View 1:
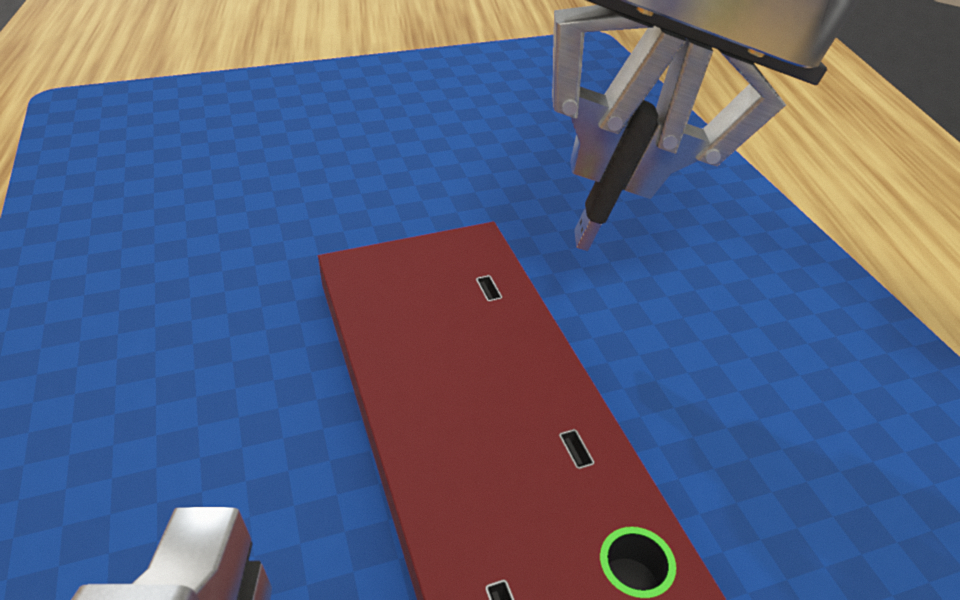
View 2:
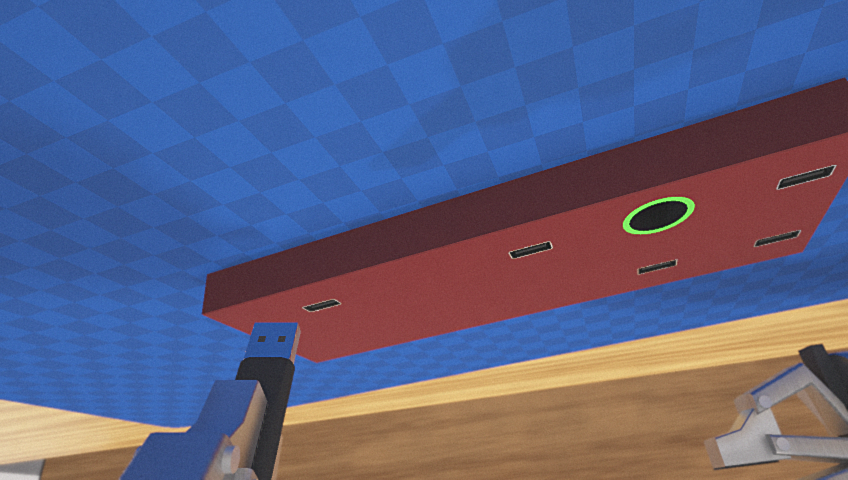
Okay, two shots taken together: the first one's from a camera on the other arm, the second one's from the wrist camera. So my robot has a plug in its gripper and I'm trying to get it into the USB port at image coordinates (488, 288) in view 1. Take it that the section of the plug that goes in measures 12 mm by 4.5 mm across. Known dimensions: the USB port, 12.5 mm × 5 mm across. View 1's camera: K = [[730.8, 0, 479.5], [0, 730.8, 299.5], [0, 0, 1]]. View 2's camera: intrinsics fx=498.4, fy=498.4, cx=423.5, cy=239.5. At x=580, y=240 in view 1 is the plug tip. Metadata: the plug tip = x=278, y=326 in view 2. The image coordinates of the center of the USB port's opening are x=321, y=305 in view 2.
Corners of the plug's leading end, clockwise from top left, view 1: x=573, y=230, x=585, y=233, x=588, y=252, x=576, y=248
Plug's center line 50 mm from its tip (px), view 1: x=644, y=114
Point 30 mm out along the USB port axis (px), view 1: x=492, y=222
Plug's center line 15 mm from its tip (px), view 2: x=265, y=374
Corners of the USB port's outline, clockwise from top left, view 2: x=302, y=307, x=333, y=299, x=340, y=303, x=310, y=311
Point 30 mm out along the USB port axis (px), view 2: x=321, y=392
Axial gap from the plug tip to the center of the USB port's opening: 19.0 mm
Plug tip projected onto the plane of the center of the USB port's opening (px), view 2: x=281, y=265
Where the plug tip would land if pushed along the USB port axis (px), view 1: x=574, y=281

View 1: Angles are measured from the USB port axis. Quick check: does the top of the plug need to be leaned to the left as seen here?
Yes.

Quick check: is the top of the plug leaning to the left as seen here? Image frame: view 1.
No.

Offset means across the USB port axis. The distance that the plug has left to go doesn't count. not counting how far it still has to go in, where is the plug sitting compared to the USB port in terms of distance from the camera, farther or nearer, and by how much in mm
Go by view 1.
farther, 8.9 mm

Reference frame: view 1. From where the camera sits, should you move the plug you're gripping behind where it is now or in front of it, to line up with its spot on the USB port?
In front

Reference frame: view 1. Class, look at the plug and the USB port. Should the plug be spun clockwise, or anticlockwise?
anticlockwise

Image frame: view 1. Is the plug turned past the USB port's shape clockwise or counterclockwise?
clockwise

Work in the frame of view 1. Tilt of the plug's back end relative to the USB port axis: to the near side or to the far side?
Far side

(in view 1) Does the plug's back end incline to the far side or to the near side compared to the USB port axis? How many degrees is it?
Far side, 6.9 degrees

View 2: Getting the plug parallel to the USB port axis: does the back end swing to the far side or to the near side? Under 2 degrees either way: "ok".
Far side

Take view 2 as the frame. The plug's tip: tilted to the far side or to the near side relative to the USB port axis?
Far side
